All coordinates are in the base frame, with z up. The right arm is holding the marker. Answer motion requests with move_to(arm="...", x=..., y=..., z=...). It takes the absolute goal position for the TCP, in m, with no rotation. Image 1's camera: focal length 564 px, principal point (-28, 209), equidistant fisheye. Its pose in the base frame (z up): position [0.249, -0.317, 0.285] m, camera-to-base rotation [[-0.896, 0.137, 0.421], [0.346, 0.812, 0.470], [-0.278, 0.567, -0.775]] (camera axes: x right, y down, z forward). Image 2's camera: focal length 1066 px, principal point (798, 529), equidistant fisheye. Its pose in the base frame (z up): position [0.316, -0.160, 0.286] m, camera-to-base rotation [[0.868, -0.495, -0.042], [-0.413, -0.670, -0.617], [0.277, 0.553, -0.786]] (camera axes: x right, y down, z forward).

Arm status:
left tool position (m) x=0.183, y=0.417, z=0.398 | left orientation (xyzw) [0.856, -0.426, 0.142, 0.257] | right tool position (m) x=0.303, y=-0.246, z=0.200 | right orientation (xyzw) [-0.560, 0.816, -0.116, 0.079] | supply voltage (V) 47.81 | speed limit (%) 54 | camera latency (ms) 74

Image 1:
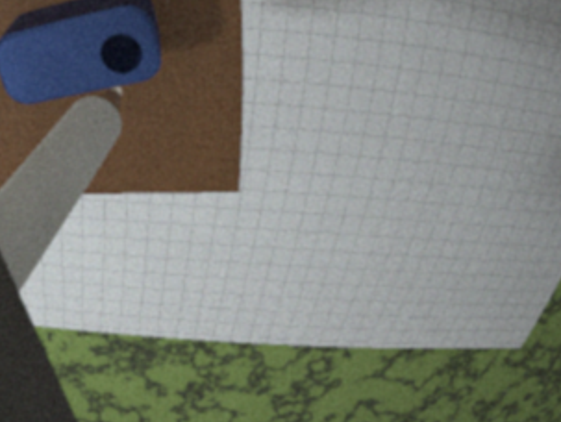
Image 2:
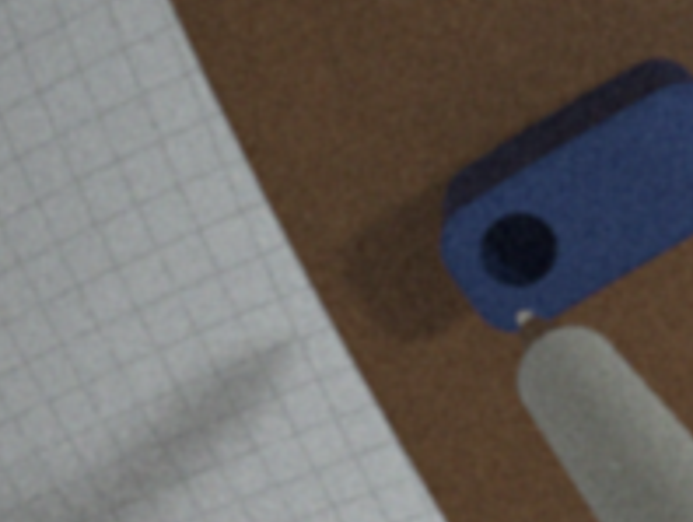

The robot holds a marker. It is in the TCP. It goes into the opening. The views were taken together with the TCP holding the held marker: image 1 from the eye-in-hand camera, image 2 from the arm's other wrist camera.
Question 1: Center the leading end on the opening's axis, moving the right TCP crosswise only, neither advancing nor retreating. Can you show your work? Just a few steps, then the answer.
Now at x=0.303, y=-0.246, z=0.200
Move by x=0.001, y=0.000, z=0.000
x: 0.303 + 0.001 = 0.304
y: -0.246 + 0.000 = -0.246
z: 0.200 + 0.000 = 0.200
So: move_to(arm="right", x=0.304, y=-0.246, z=0.200)
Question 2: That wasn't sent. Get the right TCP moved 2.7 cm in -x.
move_to(arm="right", x=0.276, y=-0.246, z=0.200)
